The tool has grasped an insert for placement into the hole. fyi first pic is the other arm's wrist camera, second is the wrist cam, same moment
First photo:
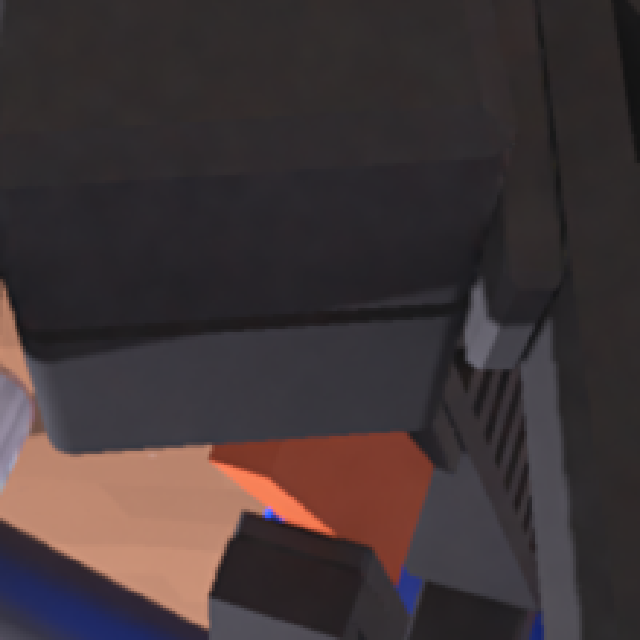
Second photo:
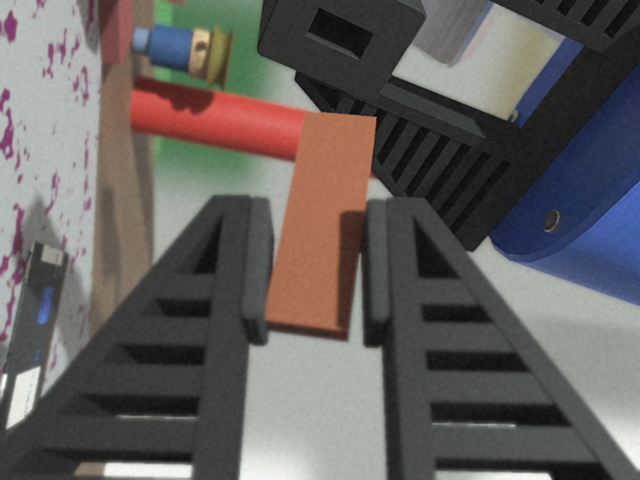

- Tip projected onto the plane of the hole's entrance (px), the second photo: [333, 45]
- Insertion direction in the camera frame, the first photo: [-0.01, -0.58, -0.82]
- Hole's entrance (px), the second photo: [339, 34]

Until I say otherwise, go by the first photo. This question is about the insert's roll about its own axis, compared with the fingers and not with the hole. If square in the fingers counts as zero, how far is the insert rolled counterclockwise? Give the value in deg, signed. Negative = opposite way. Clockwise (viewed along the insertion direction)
3
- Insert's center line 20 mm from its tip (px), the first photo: [353, 481]

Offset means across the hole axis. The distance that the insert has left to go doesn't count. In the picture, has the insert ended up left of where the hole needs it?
No

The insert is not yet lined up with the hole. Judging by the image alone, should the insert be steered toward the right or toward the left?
Toward the left
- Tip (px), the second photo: [340, 124]

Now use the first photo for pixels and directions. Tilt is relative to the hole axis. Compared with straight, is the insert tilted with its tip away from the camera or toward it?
It's tilted with its tip toward the camera.

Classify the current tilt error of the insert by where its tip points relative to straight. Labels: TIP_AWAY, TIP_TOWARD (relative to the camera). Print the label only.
TIP_TOWARD
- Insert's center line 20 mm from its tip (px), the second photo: [319, 251]

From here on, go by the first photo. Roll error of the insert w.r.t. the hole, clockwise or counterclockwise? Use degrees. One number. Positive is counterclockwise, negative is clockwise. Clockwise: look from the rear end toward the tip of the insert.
27
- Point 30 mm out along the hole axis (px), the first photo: [231, 431]
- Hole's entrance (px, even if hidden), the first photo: [228, 220]
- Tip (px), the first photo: [264, 396]
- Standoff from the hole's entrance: 0.0245 m
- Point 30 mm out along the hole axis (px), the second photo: [350, 135]
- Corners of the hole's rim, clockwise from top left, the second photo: [318, 8], [373, 34], [359, 59], [306, 35]
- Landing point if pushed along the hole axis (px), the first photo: [269, 216]

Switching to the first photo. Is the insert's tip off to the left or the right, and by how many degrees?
The left, 20°

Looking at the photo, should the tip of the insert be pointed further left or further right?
It should be pointed further right.
